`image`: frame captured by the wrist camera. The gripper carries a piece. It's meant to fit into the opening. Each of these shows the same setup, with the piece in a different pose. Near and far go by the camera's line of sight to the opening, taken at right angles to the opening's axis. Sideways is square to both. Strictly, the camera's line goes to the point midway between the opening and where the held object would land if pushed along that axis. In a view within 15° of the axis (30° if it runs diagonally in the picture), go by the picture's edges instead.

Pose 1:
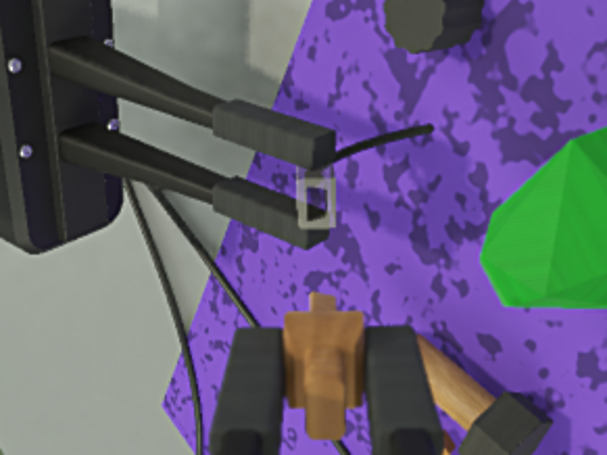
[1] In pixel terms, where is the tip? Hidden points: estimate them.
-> (323, 312)
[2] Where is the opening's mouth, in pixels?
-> (316, 203)
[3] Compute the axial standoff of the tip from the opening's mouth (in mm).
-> 67.9 mm

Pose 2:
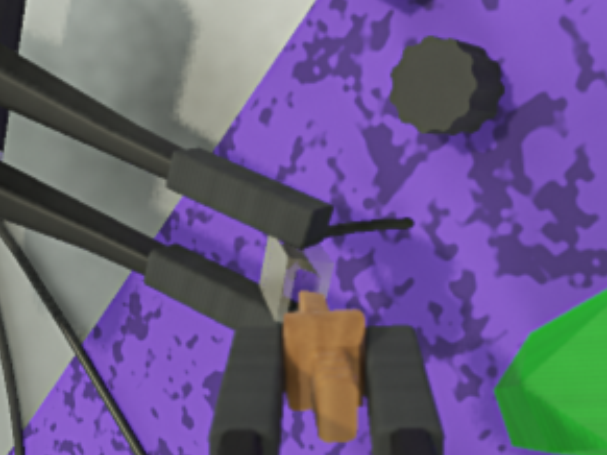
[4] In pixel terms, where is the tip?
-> (312, 311)
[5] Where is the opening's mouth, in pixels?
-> (304, 292)
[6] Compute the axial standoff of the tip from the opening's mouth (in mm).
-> 7.6 mm

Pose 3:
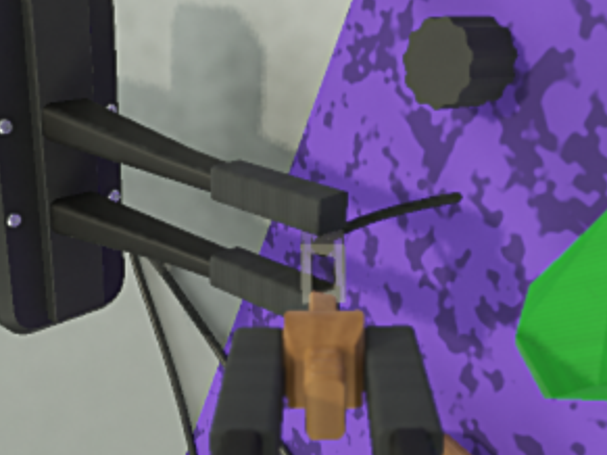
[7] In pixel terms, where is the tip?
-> (323, 312)
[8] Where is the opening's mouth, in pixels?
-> (323, 273)
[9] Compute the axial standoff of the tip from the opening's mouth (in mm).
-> 27.4 mm

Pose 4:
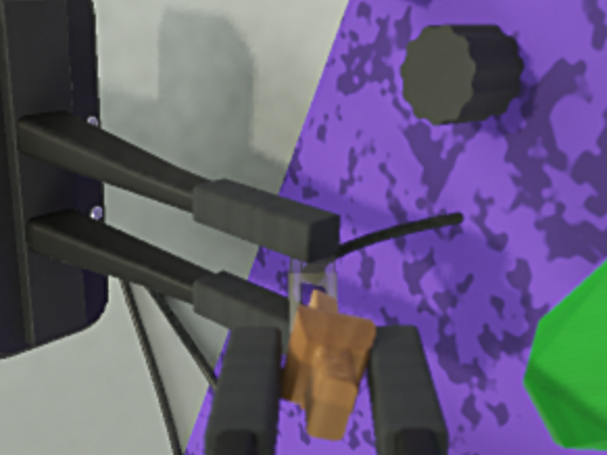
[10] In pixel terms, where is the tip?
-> (320, 313)
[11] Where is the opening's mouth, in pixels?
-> (313, 304)
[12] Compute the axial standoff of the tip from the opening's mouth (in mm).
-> 8.7 mm
